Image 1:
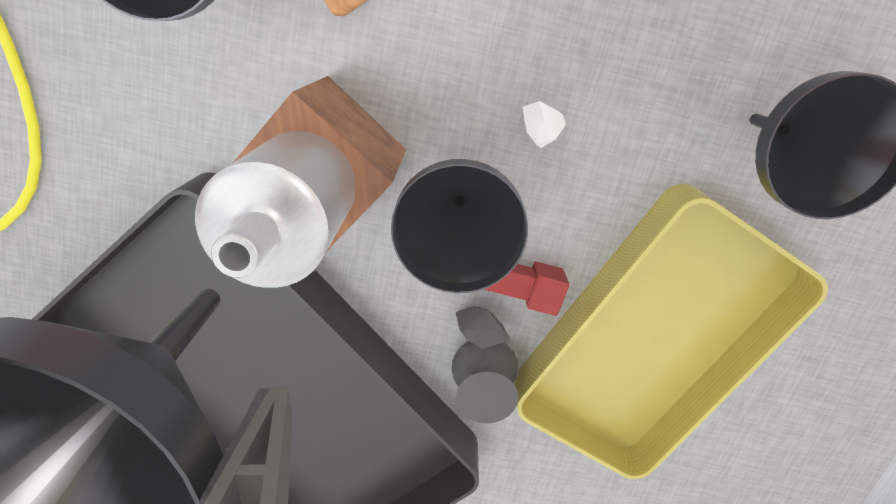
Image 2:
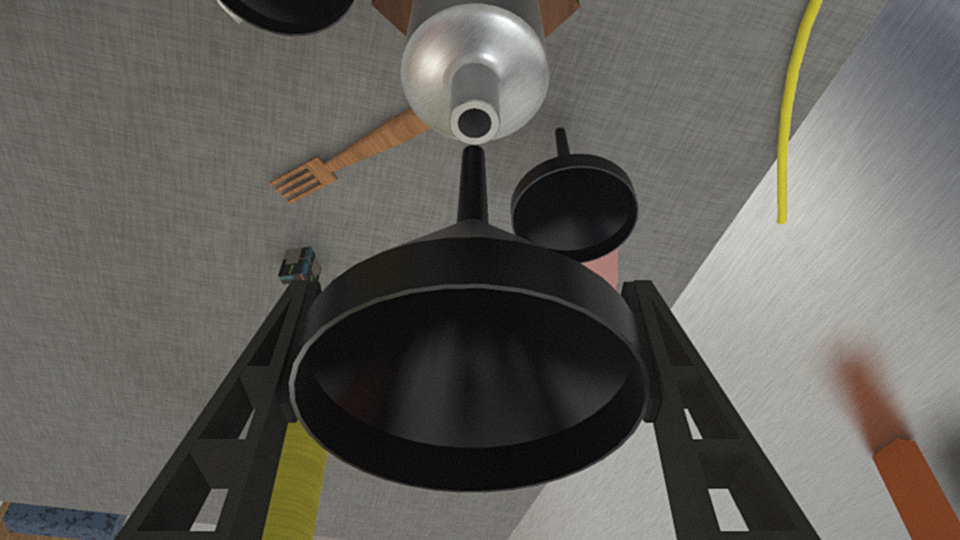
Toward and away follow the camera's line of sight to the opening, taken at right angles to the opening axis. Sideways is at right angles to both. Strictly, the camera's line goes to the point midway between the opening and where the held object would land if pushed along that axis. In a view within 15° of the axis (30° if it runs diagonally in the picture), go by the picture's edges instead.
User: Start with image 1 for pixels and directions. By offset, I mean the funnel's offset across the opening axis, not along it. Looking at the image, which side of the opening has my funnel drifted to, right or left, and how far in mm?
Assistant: Right, 2.8 mm
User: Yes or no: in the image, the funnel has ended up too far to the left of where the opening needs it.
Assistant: No
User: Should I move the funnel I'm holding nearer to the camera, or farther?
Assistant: I should move it nearer.
